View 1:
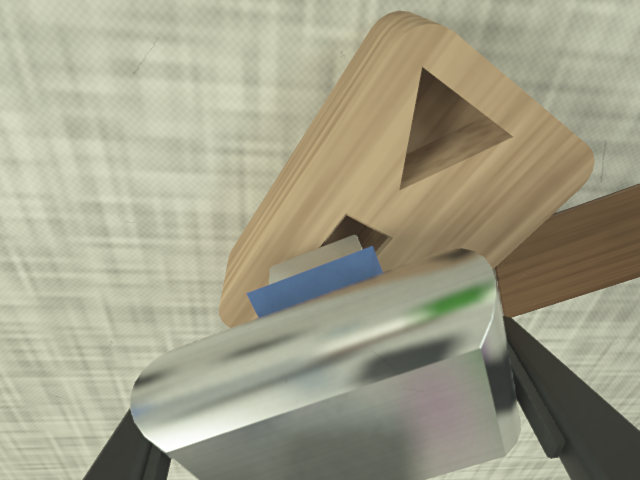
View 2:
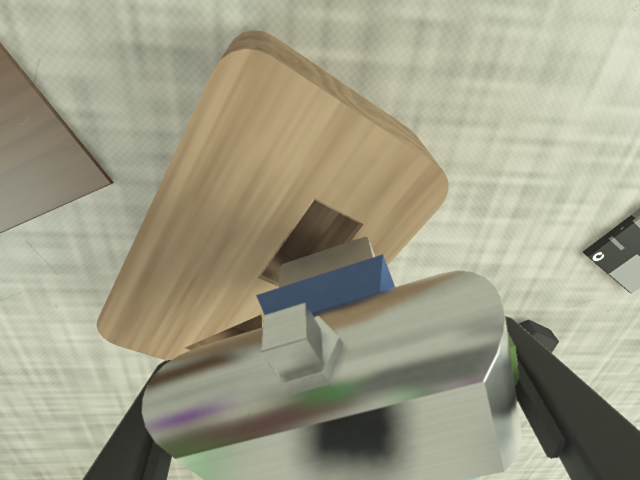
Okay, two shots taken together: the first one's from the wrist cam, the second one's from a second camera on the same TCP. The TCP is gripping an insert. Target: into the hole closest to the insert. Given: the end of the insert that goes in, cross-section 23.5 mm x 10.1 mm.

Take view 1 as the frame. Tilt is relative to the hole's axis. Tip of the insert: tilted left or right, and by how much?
Left by 2°
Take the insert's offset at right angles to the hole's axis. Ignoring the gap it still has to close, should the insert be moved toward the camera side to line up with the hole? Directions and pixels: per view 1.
No
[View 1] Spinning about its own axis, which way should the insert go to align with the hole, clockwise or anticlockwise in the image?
It should go anticlockwise.
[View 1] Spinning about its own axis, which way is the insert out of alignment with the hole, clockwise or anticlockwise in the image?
It's out clockwise.
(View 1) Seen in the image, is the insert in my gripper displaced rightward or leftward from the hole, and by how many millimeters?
Leftward, 4.9 mm
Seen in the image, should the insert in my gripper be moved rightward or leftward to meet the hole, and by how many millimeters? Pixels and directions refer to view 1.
Rightward, 4.9 mm
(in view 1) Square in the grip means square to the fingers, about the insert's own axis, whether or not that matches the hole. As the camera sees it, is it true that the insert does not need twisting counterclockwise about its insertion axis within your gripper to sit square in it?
Yes
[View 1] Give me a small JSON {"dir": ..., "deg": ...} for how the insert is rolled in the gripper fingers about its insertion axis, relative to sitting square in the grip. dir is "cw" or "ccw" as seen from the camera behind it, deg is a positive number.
{"dir": "ccw", "deg": 15}
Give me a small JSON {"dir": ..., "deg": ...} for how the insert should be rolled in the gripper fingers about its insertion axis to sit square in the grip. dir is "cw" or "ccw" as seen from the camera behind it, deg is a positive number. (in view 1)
{"dir": "cw", "deg": 15}
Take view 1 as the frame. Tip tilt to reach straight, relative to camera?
2° toward the camera.
